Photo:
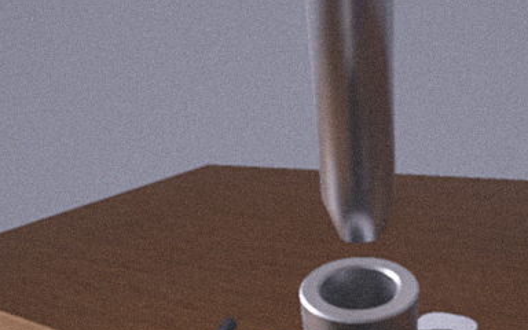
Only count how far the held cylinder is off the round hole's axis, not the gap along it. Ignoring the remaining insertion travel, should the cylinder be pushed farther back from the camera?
No.
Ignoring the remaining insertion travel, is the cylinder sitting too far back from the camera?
Yes.
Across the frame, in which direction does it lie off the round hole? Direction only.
right
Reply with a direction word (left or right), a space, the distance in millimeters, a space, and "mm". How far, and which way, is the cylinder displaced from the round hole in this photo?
right 1 mm
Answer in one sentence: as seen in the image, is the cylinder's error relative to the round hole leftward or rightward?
Its error is rightward.
